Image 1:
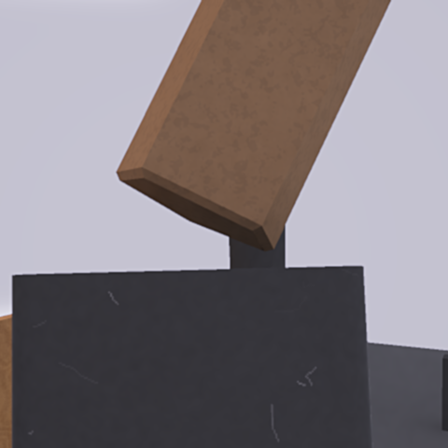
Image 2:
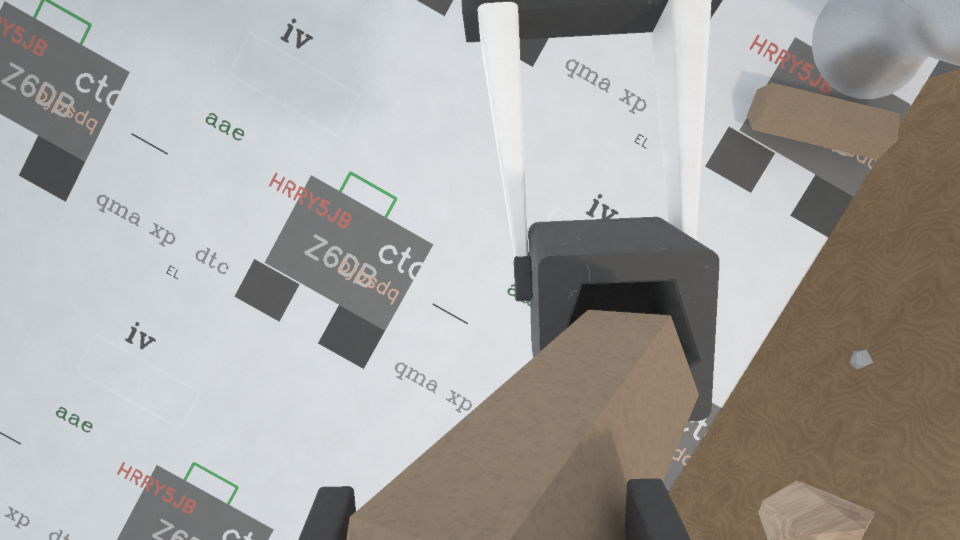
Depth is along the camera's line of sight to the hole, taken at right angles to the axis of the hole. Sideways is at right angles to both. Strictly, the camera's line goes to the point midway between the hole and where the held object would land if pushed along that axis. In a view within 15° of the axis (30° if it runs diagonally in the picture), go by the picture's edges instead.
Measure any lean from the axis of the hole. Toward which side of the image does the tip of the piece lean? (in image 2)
Right

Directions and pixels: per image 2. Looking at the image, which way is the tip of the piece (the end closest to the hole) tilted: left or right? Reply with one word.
right

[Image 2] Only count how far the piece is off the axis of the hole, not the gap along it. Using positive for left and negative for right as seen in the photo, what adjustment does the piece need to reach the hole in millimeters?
-2.0 mm

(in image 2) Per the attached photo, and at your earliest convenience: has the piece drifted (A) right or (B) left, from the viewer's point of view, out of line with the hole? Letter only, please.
B

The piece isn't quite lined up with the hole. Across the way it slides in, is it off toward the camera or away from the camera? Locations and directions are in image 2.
away

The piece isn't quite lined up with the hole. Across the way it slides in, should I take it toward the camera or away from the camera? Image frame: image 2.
toward

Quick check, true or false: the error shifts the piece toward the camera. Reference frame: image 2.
False

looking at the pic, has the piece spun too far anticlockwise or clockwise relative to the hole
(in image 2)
anticlockwise

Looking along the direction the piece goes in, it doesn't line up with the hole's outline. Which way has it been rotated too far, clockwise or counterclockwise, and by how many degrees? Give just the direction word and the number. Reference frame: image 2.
counterclockwise 3

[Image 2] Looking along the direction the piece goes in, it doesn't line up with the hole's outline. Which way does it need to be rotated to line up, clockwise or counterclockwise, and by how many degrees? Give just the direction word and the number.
clockwise 3
